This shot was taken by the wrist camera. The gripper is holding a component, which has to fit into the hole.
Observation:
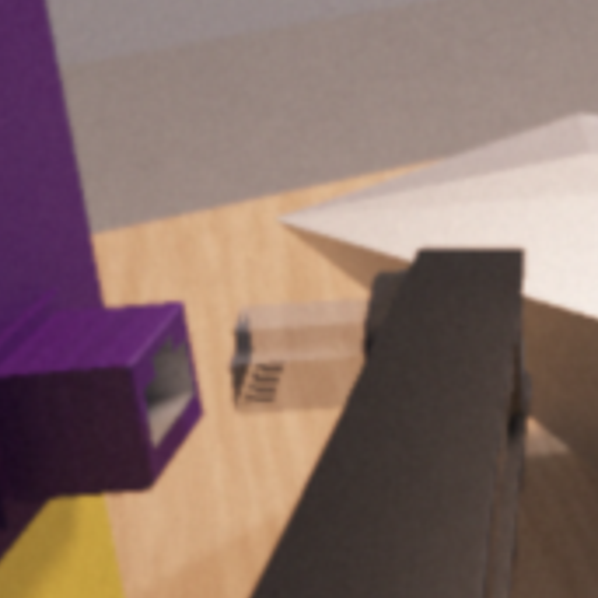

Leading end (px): (241, 359)
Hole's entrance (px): (170, 391)
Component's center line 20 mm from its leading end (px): (416, 347)
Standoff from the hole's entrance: 8.4 mm
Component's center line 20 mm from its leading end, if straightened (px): (411, 344)
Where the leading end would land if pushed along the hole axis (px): (171, 365)
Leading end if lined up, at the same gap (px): (240, 385)
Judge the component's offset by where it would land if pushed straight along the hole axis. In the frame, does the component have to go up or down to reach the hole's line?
It has to go down in the frame.
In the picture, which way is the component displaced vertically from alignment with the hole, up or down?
Up
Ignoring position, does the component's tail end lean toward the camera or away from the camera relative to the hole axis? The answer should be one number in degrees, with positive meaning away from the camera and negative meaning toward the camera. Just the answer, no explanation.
9
